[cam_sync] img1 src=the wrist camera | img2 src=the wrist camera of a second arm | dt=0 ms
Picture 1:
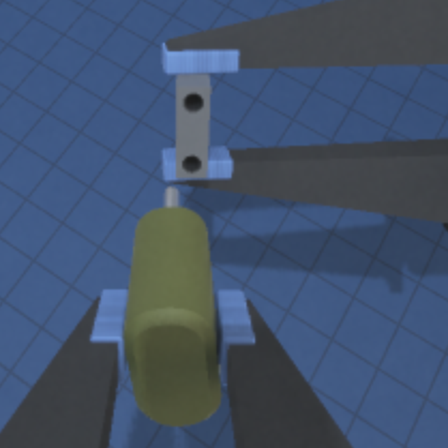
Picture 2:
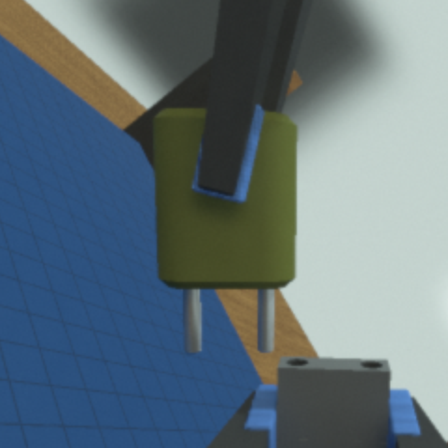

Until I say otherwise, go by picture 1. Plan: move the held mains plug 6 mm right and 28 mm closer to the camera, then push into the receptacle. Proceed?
No. Roll the held mains plug 7 degrees clockwise, as seen from its back end. Then make that move, and guide it straight in.
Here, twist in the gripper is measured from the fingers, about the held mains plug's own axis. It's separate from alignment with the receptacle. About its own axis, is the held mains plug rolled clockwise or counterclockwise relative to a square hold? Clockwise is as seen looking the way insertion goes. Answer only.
counterclockwise
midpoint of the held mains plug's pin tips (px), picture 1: (175,219)
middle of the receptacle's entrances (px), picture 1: (192,134)
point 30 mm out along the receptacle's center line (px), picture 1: (195,187)
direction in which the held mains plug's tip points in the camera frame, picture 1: [0.03, -0.47, 0.88]
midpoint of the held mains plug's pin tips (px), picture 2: (229,351)
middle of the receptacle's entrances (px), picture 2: (334,363)
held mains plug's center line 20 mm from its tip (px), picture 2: (228,276)
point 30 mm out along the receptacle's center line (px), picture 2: (338,246)
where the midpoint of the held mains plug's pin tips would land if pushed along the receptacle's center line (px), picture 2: (229,354)
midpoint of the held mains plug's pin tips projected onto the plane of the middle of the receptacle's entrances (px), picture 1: (175,217)
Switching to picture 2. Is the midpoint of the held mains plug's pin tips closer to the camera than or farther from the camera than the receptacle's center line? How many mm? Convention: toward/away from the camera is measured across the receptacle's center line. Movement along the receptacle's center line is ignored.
7 mm farther
